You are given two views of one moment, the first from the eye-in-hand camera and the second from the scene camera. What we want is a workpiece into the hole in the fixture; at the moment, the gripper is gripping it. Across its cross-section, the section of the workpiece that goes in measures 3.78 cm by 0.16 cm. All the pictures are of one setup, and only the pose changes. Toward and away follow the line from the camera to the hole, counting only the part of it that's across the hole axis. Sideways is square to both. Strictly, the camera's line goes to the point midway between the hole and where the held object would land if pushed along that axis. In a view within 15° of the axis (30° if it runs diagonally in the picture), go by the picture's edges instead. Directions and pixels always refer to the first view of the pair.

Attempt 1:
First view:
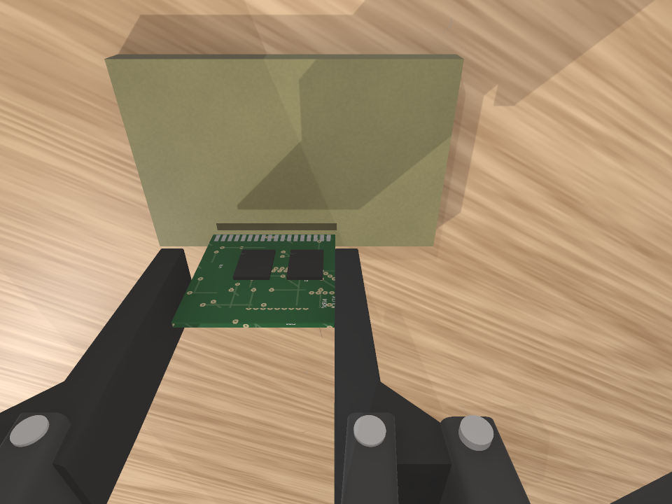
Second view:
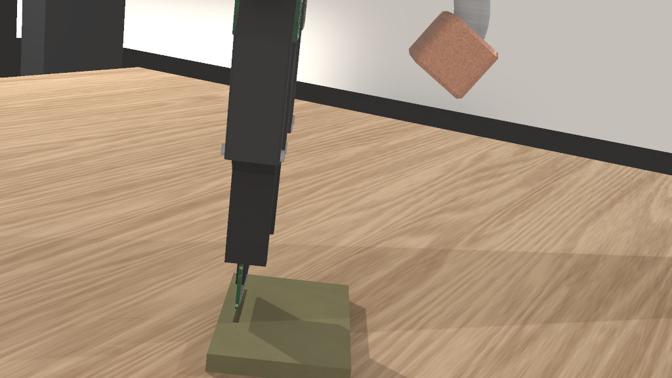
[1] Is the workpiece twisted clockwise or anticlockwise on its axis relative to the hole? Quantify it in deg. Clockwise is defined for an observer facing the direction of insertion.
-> 0 degrees
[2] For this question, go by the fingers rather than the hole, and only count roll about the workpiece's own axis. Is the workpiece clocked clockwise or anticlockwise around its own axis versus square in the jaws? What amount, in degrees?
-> 0 degrees
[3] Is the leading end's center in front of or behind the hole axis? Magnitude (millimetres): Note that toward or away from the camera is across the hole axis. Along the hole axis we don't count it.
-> 0 mm
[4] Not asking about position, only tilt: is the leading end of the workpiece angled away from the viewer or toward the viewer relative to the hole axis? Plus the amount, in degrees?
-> 0 degrees
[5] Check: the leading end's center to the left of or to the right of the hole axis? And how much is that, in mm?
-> 0 mm
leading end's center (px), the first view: [274, 236]
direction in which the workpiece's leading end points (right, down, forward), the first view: [0.00, -0.56, 0.83]

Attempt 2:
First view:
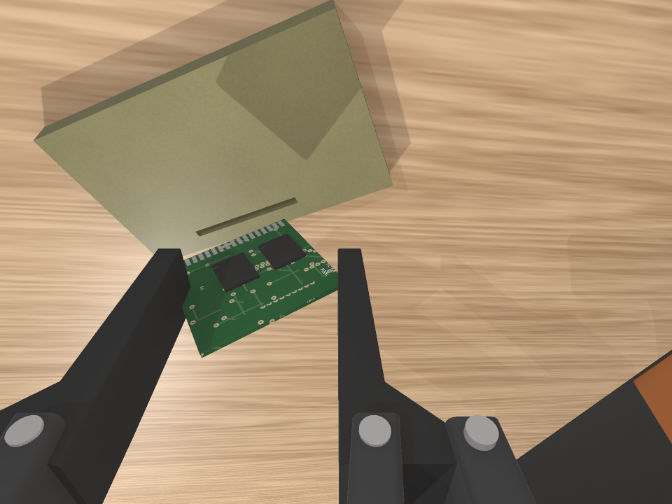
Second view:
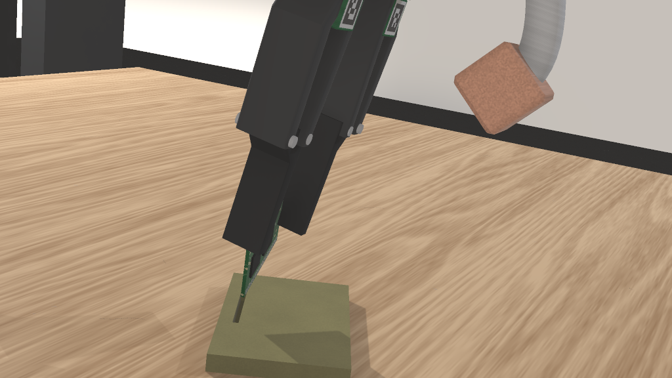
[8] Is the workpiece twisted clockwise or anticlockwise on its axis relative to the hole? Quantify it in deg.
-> clockwise, 15 degrees
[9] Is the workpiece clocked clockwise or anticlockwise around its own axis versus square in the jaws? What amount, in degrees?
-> anticlockwise, 9 degrees
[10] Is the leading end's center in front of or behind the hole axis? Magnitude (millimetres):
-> in front, 5 mm
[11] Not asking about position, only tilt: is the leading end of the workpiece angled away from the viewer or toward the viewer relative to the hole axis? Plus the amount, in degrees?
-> away, 20 degrees
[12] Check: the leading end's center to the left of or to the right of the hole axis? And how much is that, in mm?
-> left, 4 mm
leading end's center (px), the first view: [229, 243]
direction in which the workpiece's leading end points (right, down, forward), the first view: [-0.50, -0.47, 0.73]

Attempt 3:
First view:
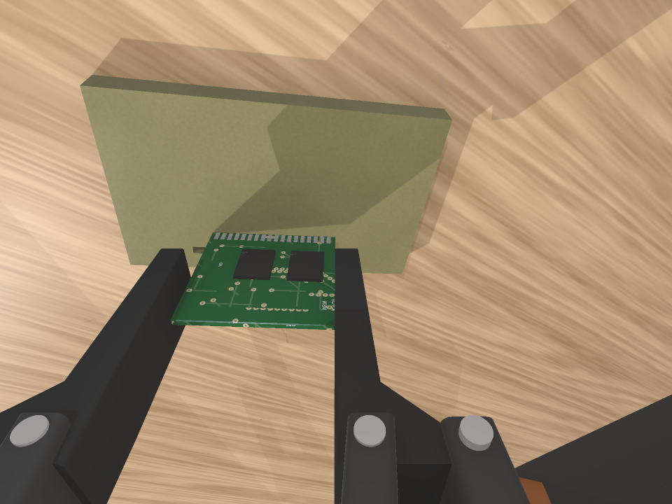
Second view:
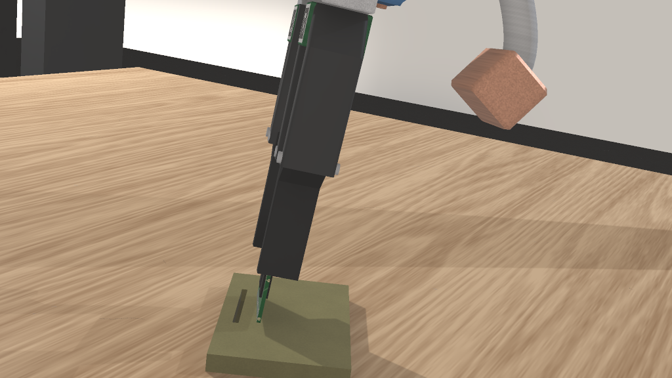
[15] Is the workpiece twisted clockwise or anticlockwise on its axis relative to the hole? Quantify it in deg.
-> anticlockwise, 4 degrees
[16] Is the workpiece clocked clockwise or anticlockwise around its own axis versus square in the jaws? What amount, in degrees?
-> clockwise, 3 degrees
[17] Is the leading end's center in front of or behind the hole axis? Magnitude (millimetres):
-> in front, 9 mm
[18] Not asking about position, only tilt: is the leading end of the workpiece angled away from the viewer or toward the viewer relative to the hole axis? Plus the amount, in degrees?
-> away, 6 degrees
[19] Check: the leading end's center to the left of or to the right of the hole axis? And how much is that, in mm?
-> right, 6 mm
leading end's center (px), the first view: [274, 236]
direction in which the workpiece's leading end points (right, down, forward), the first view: [0.00, -0.56, 0.83]

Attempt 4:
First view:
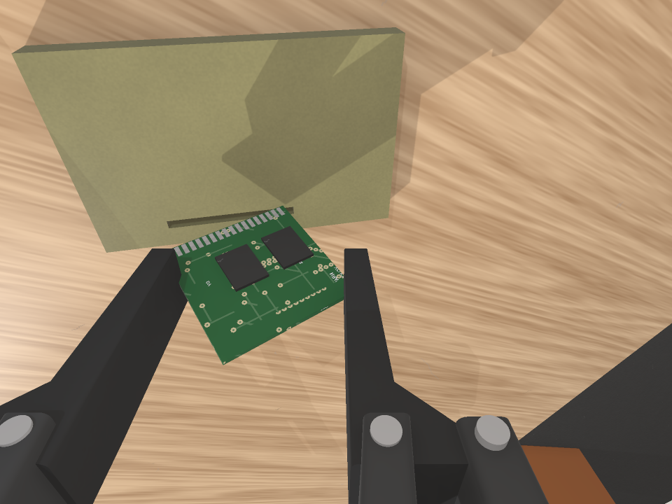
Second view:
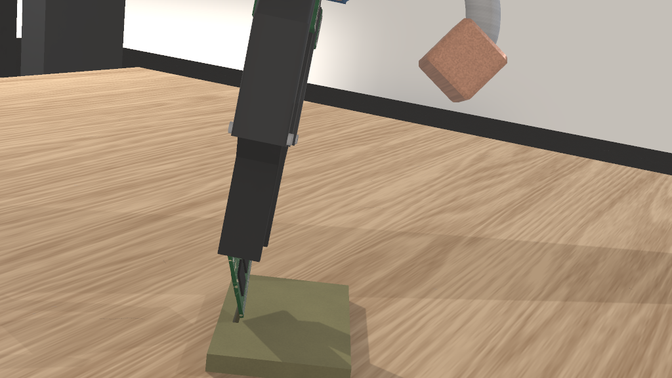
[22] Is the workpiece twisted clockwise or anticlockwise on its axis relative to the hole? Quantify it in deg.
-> clockwise, 1 degree
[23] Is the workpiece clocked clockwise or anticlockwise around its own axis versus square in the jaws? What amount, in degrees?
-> clockwise, 5 degrees
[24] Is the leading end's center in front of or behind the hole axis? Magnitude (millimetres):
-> in front, 2 mm
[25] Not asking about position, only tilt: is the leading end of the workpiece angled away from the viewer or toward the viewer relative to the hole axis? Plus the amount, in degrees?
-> toward, 7 degrees
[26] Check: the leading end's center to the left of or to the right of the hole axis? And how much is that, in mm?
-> left, 2 mm
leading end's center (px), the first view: [226, 228]
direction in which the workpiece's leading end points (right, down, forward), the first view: [-0.57, -0.64, 0.51]

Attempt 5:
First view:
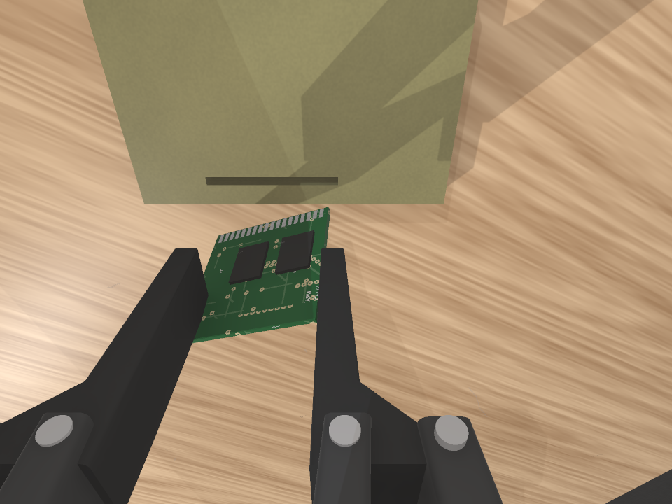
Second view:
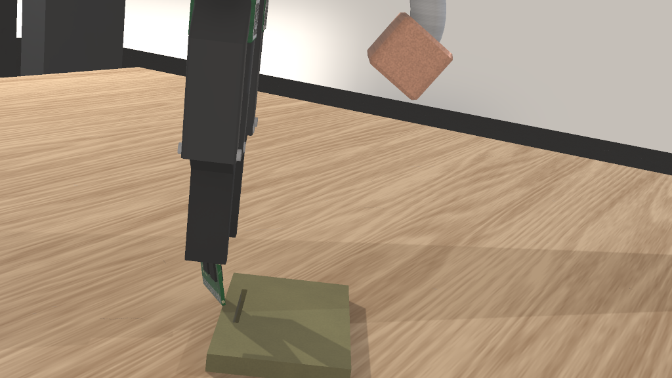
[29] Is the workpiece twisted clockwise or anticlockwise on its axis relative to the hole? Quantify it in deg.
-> anticlockwise, 21 degrees
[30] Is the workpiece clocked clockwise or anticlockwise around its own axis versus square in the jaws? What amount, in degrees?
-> anticlockwise, 21 degrees
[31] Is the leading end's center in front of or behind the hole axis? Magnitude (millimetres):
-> behind, 12 mm
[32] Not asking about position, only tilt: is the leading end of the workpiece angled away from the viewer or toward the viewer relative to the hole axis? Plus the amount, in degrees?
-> toward, 13 degrees
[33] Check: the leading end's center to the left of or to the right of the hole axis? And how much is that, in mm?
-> right, 3 mm
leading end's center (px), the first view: [272, 223]
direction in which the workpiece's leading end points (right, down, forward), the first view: [0.06, -0.72, 0.69]

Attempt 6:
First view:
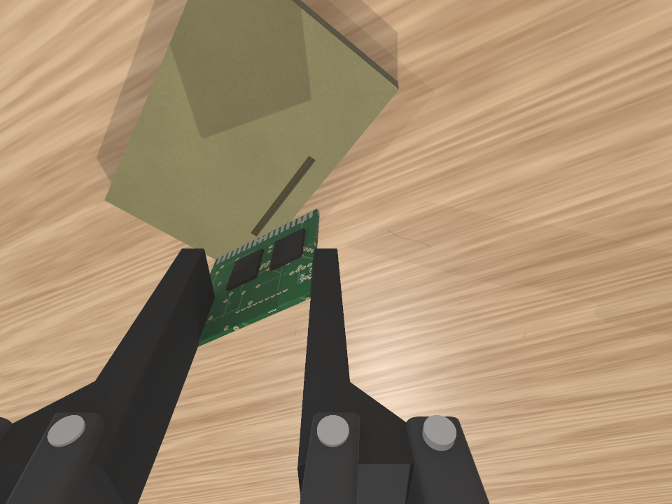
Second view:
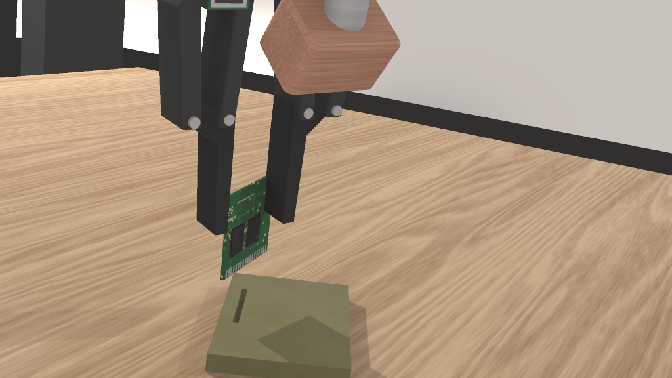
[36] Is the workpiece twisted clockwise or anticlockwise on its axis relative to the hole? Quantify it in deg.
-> clockwise, 25 degrees
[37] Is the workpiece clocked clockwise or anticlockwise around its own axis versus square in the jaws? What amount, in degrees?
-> anticlockwise, 29 degrees
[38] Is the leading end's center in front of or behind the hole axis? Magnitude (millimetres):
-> behind, 3 mm
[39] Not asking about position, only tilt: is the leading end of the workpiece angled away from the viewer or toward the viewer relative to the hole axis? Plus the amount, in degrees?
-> away, 6 degrees
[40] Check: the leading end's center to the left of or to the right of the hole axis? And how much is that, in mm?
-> left, 1 mm
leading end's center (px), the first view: [266, 236]
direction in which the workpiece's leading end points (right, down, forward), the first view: [0.00, -0.56, 0.83]
